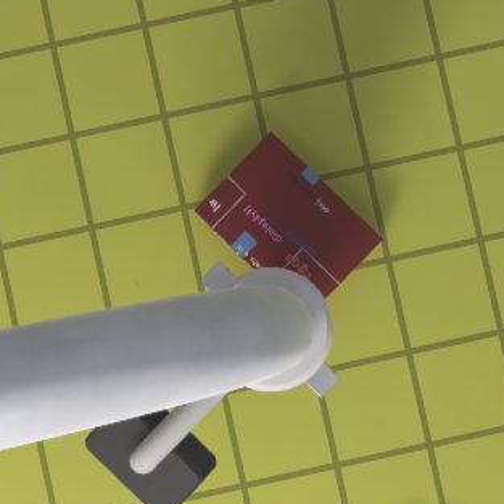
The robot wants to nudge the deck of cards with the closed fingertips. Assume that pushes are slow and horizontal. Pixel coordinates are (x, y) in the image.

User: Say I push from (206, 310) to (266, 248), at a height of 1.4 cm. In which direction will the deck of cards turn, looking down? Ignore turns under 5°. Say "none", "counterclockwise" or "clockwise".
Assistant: none
